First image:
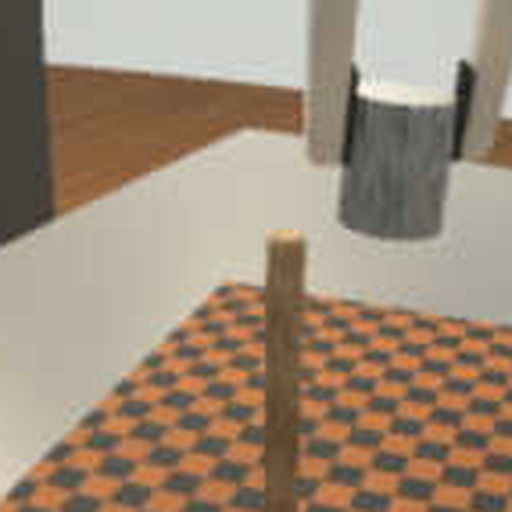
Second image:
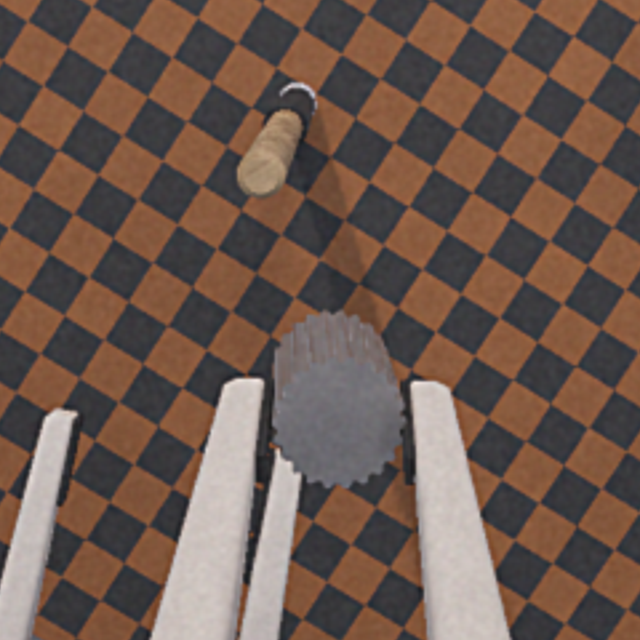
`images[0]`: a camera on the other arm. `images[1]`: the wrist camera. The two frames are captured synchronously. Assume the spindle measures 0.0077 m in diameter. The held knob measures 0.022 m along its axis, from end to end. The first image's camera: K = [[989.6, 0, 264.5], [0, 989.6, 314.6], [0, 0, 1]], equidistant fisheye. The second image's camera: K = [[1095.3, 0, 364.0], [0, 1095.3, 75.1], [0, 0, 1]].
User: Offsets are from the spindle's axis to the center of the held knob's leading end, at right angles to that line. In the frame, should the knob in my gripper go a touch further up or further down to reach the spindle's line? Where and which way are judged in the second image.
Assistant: up
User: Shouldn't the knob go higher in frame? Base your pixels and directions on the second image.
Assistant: Yes
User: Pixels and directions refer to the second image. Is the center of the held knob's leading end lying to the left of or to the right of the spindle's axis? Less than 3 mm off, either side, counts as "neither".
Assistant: right
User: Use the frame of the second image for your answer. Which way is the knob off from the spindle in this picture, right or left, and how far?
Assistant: Right, 11.2 mm
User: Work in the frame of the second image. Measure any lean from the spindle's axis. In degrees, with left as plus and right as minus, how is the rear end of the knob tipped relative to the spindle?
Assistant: -3.5°
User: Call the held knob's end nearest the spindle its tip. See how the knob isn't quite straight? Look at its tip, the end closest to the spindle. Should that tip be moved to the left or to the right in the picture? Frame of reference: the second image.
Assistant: Right
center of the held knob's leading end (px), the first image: [389, 223]
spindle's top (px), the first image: [286, 234]
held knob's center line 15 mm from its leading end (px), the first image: [399, 136]
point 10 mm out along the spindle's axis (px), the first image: [286, 185]
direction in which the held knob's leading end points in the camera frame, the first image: [-0.07, 0.91, 0.42]
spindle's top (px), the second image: [260, 175]
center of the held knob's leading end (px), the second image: [331, 367]
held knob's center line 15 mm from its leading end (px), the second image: [336, 403]
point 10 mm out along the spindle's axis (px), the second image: [255, 186]
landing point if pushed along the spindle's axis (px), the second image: [331, 343]
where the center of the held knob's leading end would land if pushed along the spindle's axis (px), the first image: [385, 286]
